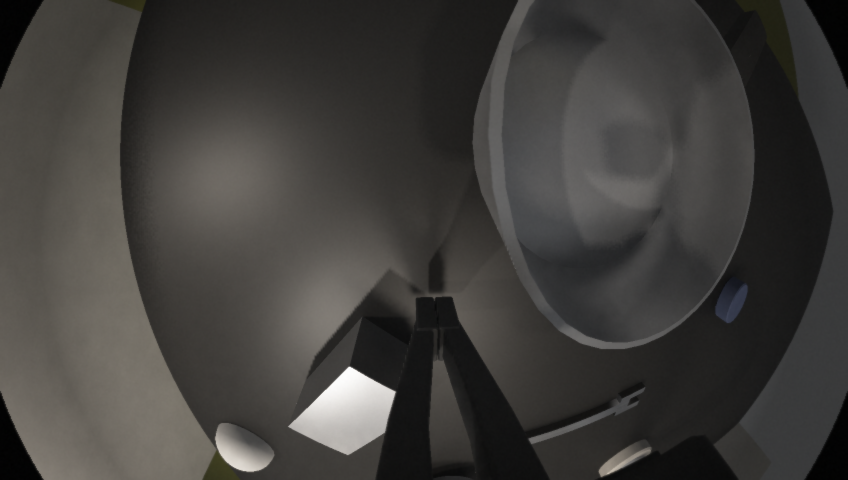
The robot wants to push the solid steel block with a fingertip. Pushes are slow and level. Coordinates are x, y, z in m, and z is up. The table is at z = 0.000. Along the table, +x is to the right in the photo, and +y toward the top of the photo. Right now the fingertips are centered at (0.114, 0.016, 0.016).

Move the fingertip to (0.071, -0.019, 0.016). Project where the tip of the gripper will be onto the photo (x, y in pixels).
(355, 365)

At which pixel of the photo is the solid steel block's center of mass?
(353, 393)

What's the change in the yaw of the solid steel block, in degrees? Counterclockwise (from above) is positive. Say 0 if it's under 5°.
16

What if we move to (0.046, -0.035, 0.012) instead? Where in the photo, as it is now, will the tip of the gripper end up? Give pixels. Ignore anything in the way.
(321, 377)
